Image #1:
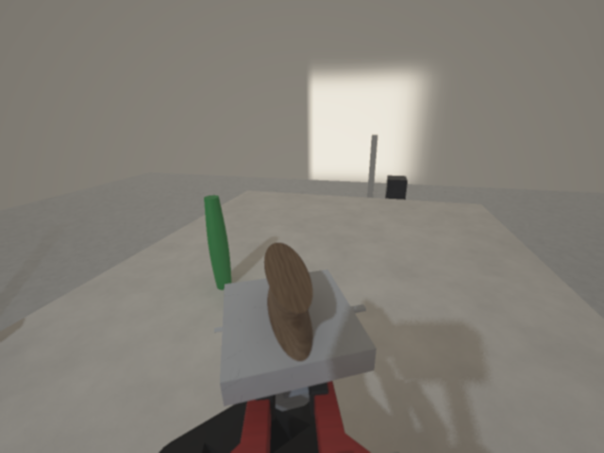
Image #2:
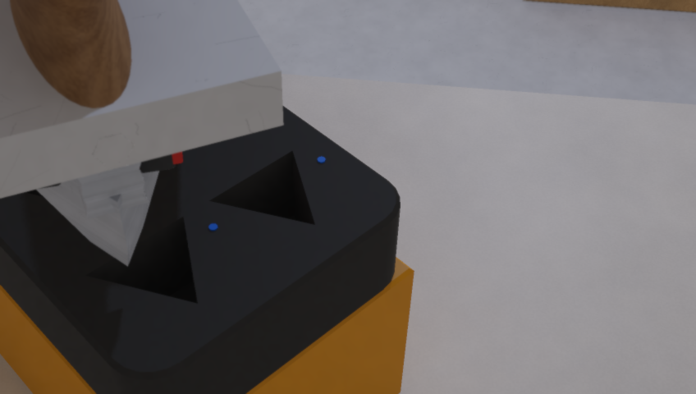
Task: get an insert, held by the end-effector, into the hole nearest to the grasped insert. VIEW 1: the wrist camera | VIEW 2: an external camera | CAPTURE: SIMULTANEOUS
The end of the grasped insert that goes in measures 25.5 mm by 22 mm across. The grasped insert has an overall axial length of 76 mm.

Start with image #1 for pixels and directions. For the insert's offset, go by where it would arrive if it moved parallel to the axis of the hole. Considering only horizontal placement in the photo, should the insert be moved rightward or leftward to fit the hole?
It should be moved leftward.
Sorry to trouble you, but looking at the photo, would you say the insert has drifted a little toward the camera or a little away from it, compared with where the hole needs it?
away
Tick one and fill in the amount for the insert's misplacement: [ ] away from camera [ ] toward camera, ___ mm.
Away from camera, 4 mm
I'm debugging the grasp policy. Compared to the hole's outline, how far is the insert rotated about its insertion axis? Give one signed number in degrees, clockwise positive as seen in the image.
21°
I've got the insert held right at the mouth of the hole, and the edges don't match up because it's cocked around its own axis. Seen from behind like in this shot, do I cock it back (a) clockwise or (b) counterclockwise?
b
